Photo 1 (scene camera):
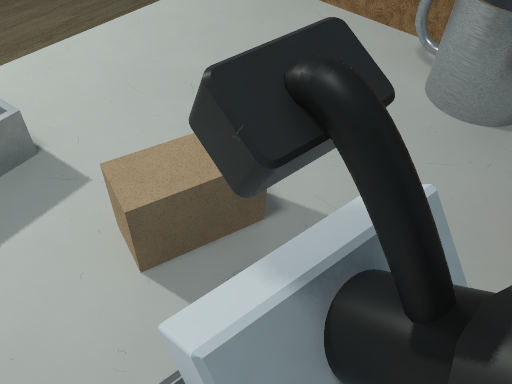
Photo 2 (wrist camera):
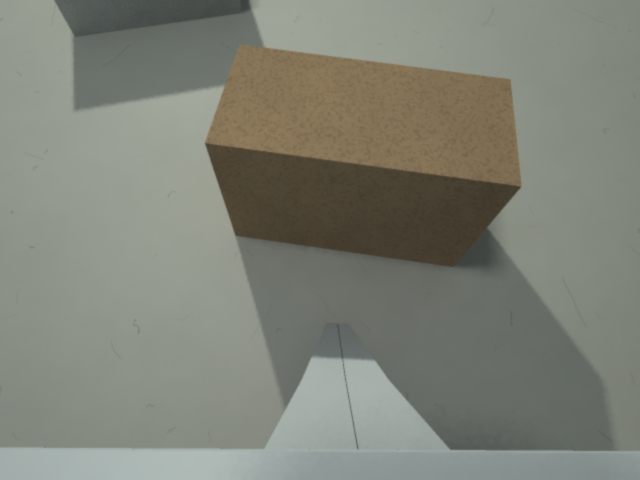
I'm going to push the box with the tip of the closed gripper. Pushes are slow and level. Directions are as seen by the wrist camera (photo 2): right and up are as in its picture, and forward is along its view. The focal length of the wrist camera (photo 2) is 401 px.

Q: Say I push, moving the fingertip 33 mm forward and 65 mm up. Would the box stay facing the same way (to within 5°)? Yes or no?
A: No
